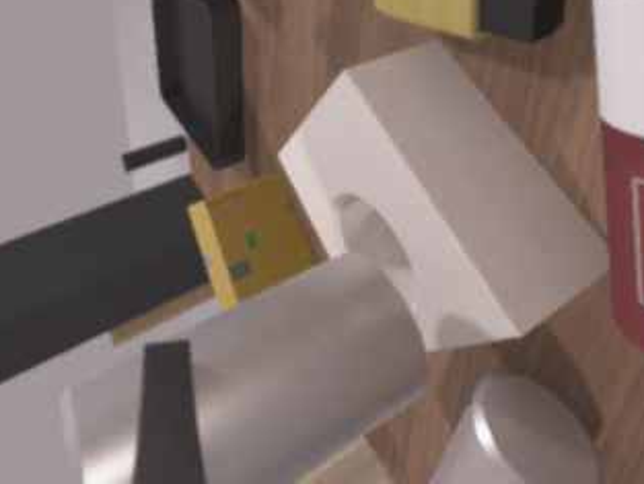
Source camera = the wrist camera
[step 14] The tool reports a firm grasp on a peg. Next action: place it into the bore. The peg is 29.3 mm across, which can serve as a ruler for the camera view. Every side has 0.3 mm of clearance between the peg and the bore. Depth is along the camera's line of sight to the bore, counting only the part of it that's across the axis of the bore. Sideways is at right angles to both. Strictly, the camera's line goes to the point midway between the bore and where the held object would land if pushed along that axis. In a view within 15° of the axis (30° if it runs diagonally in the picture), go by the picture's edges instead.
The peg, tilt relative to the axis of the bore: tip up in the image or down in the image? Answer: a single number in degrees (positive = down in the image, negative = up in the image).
2
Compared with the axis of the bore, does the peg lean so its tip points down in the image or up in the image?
down
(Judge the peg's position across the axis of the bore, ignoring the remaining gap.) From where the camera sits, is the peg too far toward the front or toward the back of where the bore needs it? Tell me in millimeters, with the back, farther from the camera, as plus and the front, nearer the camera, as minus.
-17 mm
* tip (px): (382,317)
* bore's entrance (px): (369,253)
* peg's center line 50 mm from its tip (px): (181,431)
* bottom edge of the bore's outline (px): (402,311)
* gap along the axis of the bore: 16 mm
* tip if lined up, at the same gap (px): (326,277)
